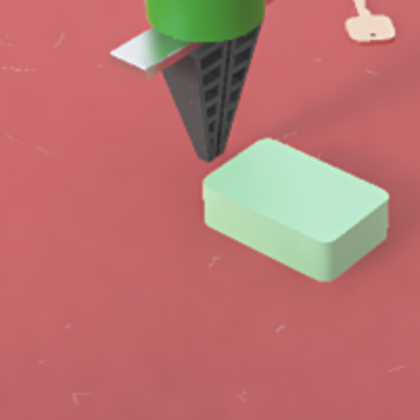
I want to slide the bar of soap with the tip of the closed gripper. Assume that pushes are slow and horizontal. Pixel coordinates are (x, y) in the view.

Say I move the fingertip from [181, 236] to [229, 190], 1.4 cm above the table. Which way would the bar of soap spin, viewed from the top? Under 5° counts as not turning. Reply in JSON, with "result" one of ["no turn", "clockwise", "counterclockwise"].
{"result": "clockwise"}
